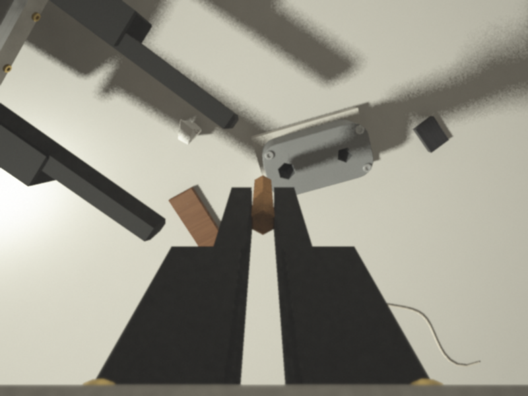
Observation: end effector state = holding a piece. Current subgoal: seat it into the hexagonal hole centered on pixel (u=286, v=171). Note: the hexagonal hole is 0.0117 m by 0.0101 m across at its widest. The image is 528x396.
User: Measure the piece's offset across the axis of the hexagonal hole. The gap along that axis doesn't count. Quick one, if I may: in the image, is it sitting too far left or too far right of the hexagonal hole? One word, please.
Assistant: left
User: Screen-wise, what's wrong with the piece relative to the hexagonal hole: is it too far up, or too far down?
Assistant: It's too far down on the screen.
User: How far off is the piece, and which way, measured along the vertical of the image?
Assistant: 2.3 mm toward the bottom
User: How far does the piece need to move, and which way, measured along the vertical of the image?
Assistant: 2.3 mm toward the top
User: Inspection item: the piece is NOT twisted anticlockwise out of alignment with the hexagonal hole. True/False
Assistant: True
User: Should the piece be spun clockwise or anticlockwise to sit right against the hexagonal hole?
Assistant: anticlockwise
